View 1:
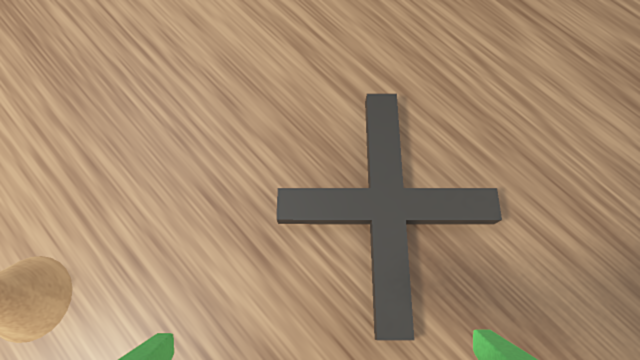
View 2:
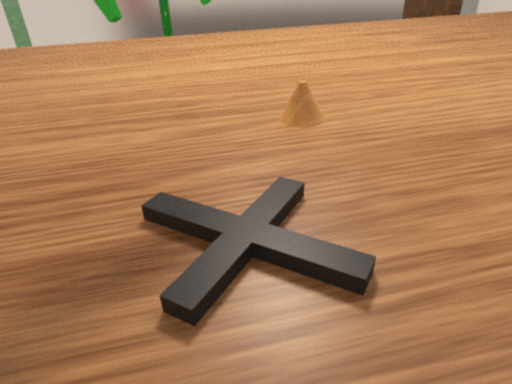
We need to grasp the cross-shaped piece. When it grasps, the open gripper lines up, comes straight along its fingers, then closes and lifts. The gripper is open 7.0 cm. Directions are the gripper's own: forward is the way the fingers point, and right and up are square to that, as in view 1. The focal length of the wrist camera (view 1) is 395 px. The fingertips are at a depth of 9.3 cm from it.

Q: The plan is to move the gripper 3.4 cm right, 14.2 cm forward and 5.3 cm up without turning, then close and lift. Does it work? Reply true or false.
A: true

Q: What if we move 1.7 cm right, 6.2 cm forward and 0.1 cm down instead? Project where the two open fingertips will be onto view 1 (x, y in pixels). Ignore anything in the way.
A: [275, 264] and [454, 262]

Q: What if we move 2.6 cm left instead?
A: [62, 344] and [361, 341]
